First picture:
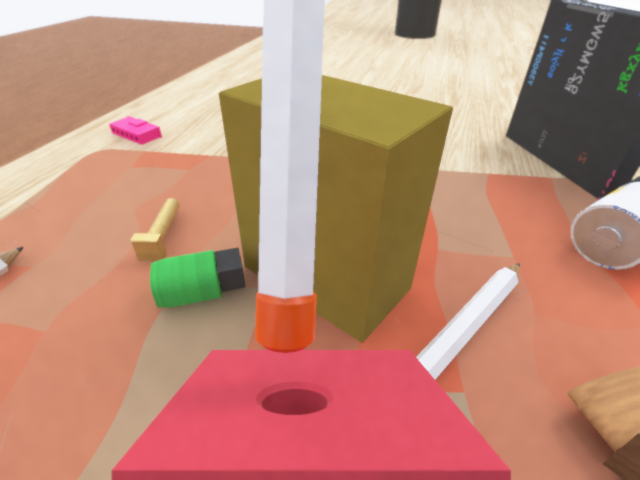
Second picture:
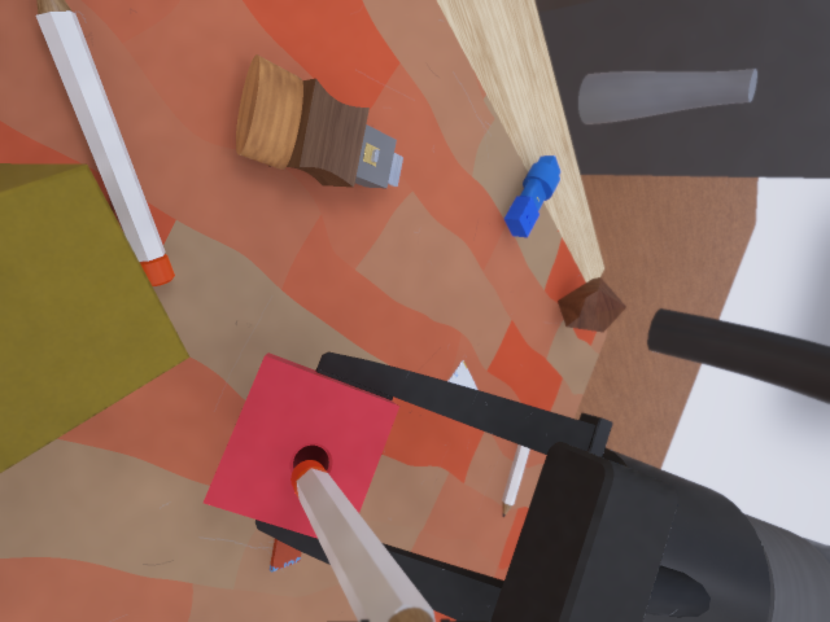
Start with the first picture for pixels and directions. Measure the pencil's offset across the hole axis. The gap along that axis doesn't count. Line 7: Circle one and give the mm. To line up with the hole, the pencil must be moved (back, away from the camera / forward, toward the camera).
Forward, toward the camera, 0.9 mm
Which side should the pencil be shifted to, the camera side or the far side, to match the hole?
The camera side, 0.9 mm.
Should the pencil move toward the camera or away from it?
toward
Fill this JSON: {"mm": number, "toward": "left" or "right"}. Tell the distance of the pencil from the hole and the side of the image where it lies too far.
{"mm": 1.7, "toward": "left"}
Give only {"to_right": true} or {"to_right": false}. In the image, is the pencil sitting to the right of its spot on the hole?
{"to_right": false}
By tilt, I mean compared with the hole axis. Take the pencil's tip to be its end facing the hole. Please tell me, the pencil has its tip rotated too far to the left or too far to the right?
Too far to the left.
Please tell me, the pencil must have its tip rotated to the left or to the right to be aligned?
To the right.
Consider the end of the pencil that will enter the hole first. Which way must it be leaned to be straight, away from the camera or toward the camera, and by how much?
Toward the camera, 8°
